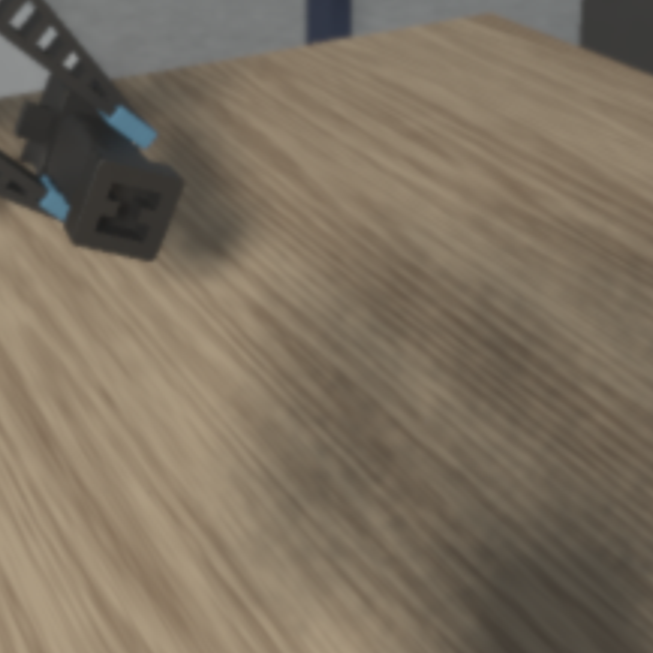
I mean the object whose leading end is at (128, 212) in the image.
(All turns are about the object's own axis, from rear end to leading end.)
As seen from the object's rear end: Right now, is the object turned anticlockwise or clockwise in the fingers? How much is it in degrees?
20.8 degrees clockwise

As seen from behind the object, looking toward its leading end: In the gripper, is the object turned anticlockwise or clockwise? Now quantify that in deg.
20.8 degrees clockwise
